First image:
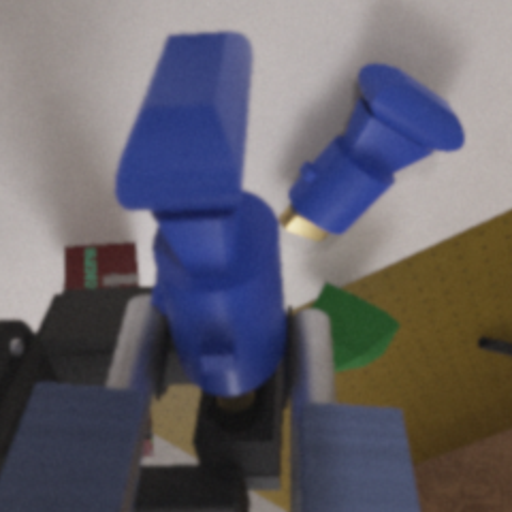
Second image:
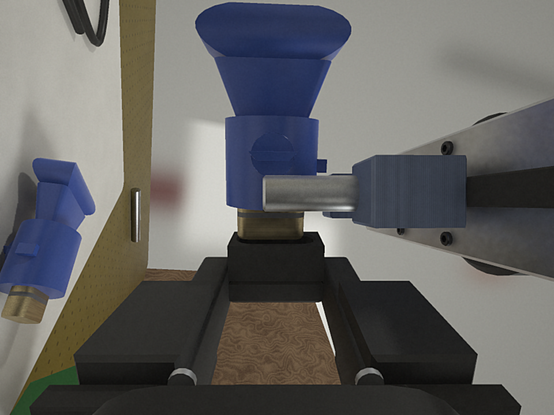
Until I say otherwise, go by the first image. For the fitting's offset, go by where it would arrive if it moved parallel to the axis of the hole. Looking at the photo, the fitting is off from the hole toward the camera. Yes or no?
No
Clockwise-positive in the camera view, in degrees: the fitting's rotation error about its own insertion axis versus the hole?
-2°
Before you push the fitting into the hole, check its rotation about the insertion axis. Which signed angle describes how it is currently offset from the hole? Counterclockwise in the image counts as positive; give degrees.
+2°
